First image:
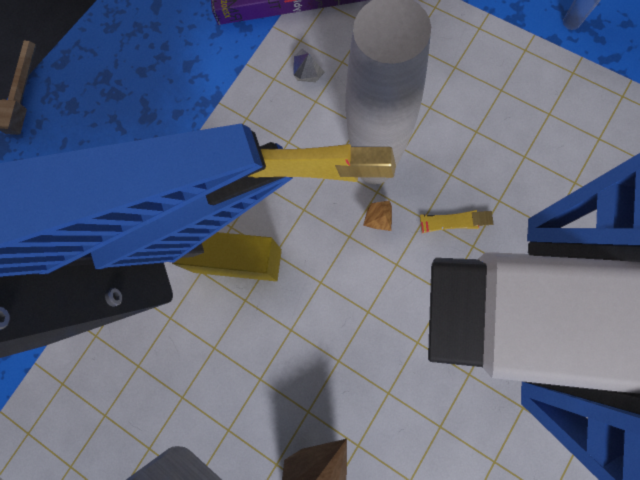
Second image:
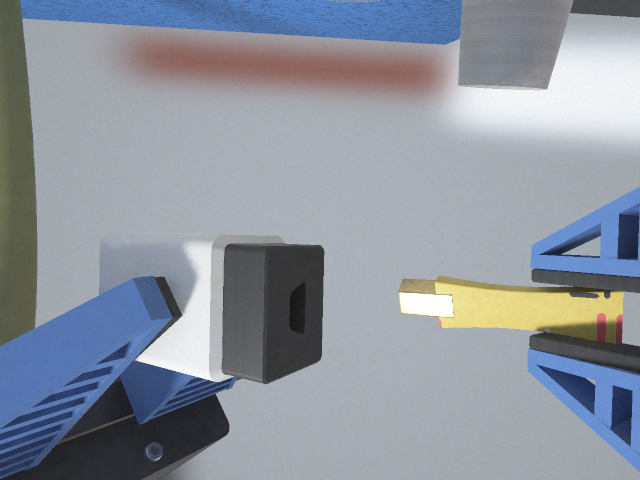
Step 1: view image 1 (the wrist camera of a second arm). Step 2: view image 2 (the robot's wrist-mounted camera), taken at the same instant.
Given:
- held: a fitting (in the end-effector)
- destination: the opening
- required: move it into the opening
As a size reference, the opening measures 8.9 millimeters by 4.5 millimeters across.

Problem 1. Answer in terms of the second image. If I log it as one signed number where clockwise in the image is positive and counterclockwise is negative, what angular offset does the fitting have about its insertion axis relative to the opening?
-18°
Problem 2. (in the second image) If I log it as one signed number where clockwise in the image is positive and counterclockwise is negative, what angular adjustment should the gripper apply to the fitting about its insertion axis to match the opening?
18°
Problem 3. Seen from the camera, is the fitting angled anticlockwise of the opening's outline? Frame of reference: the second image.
Yes
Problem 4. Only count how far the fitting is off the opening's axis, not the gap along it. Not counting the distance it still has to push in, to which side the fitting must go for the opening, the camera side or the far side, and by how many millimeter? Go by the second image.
To the camera side, 26.0 mm.
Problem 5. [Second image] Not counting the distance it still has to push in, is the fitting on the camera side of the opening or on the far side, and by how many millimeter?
On the far side, 26.0 mm.
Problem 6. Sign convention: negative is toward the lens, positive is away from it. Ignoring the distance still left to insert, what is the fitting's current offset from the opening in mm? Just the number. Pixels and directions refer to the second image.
26.0
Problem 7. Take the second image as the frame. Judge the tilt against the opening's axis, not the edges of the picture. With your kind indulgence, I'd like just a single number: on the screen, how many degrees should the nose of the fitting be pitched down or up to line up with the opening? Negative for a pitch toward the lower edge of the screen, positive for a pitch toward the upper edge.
+2°
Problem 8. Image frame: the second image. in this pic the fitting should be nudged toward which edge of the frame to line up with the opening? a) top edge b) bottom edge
b
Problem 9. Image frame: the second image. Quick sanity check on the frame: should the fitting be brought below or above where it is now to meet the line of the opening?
Below
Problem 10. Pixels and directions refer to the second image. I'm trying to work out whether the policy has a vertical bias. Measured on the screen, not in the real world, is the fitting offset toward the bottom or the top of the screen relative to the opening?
Top
